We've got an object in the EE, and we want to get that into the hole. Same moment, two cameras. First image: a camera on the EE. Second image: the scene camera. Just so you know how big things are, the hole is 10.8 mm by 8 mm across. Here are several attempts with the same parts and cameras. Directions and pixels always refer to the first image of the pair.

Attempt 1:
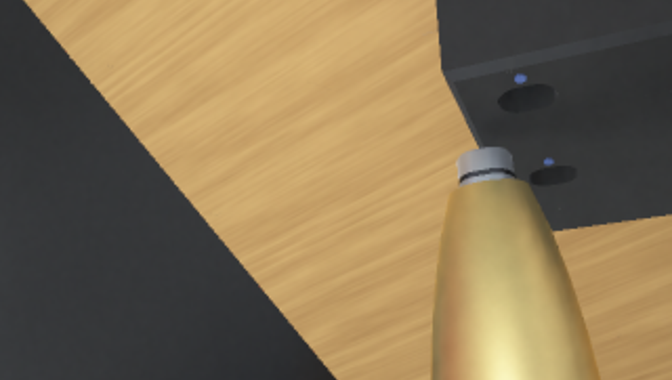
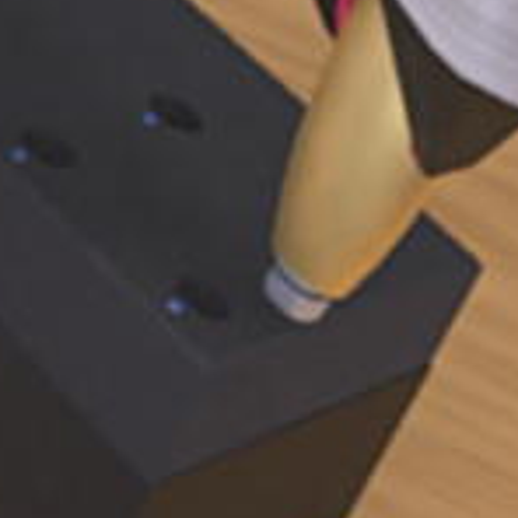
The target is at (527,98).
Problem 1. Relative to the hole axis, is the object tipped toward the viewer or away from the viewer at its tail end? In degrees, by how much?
0°

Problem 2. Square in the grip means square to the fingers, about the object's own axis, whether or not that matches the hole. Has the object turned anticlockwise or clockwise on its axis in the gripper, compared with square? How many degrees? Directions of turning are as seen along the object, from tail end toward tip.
Anticlockwise, 22°

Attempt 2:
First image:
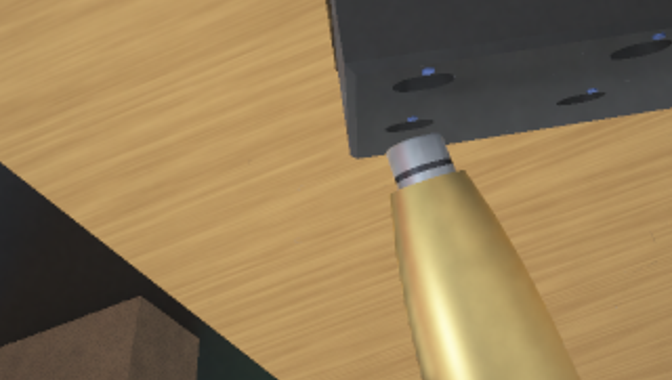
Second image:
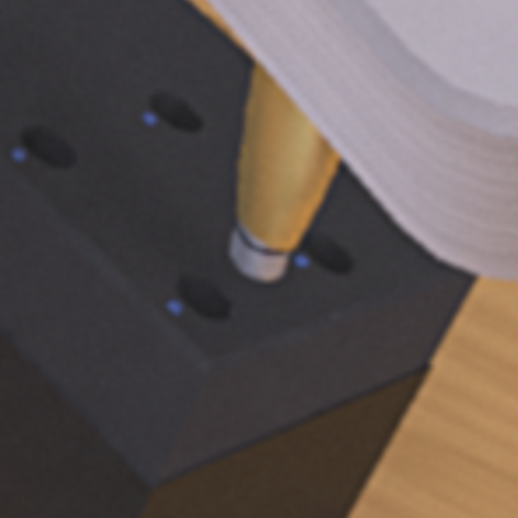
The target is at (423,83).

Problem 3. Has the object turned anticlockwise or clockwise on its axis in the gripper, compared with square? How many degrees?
Clockwise, 29°

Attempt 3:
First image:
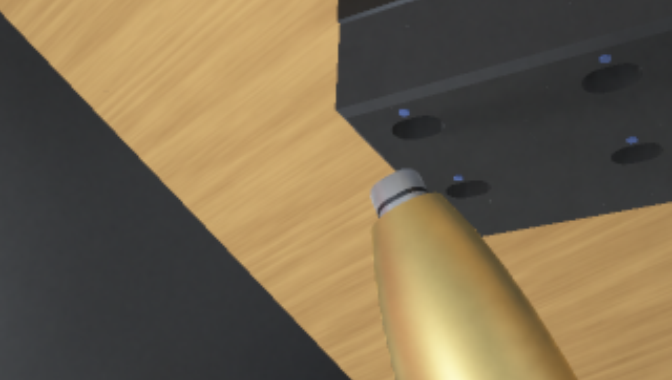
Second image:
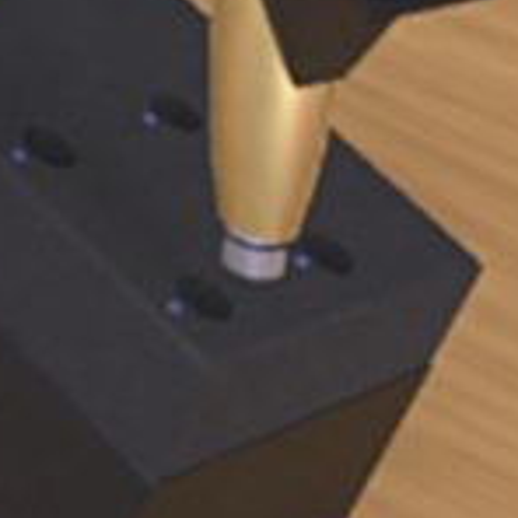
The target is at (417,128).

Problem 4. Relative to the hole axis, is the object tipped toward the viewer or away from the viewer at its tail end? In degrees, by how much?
Toward, 9°

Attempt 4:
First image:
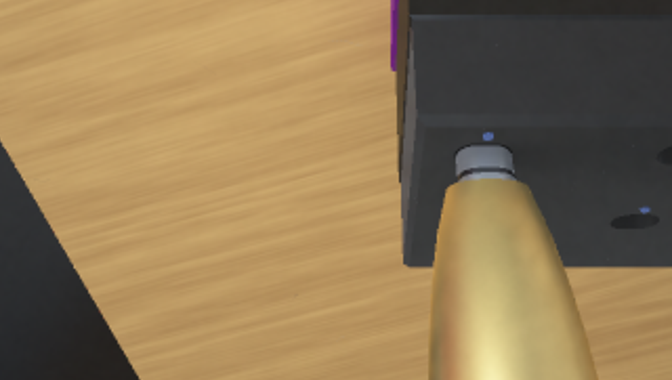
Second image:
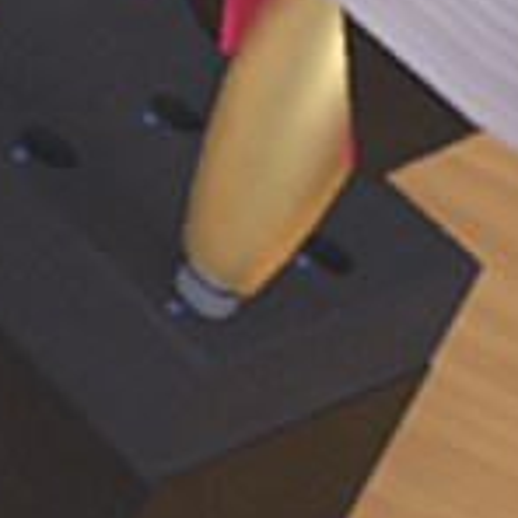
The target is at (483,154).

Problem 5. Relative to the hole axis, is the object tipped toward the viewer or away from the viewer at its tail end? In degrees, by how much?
0°

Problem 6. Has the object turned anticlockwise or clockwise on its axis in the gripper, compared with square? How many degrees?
0°

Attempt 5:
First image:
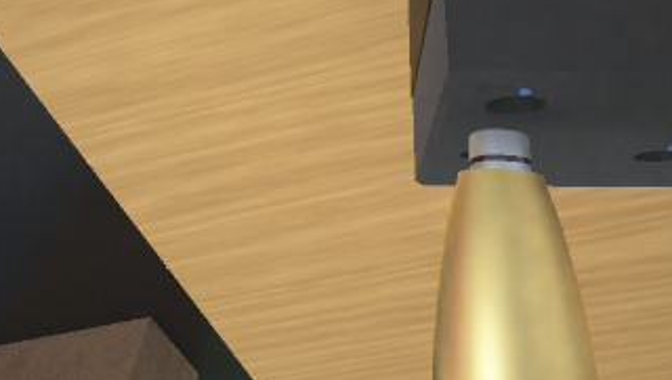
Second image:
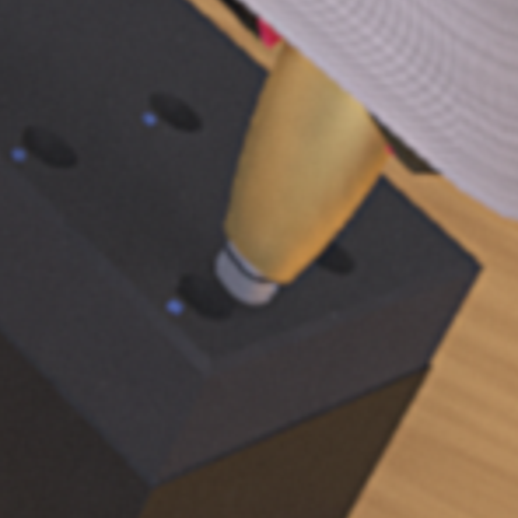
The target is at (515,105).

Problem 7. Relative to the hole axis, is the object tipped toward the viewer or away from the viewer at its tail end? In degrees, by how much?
Toward, 2°

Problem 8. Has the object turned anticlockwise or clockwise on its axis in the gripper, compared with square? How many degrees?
Clockwise, 9°

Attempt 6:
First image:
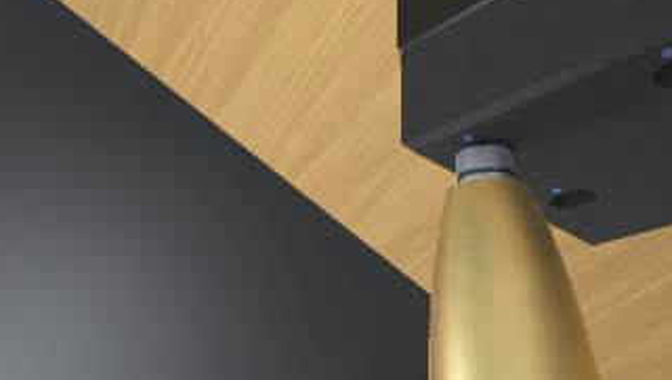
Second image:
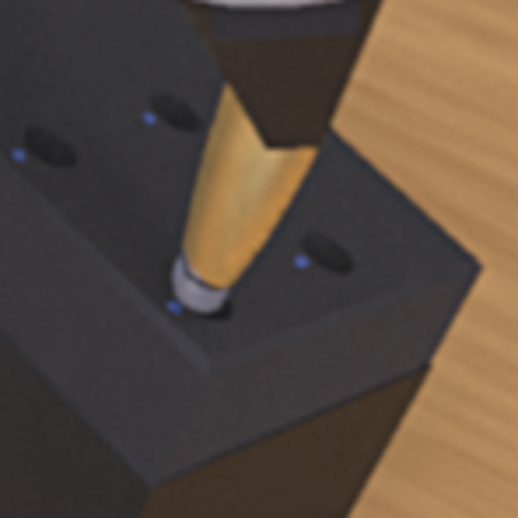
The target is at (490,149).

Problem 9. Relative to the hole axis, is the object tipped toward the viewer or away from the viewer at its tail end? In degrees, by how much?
Toward, 1°

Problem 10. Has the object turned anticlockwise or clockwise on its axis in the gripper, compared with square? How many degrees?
Anticlockwise, 8°
